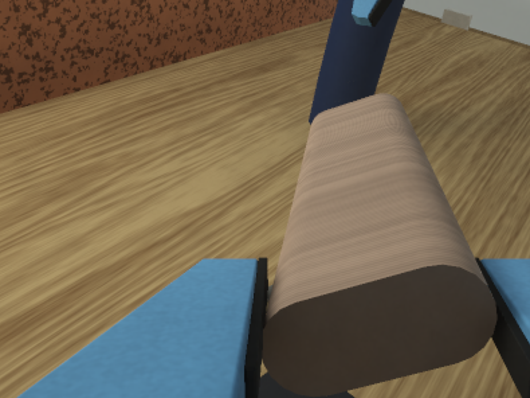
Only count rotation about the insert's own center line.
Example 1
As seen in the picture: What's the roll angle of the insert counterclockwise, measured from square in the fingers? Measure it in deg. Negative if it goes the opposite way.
18.9
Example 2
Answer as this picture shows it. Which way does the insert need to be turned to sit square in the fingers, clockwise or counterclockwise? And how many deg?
18.9 deg clockwise
